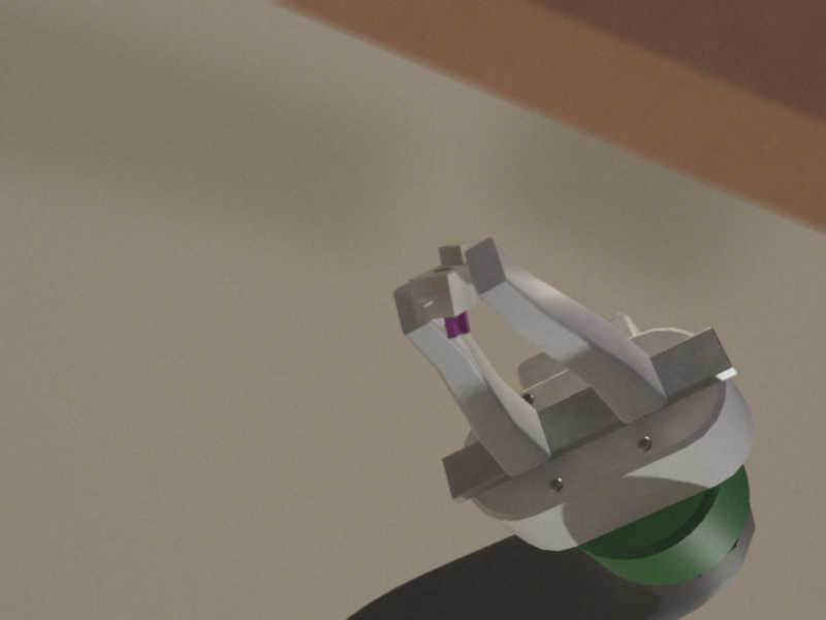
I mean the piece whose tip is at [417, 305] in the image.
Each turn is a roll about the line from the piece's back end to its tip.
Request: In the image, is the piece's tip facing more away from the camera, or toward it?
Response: toward
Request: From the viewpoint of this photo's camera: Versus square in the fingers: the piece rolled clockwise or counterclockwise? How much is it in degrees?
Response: 20° clockwise
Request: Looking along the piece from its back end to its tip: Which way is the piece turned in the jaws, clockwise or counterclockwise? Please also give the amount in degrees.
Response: 20° counterclockwise
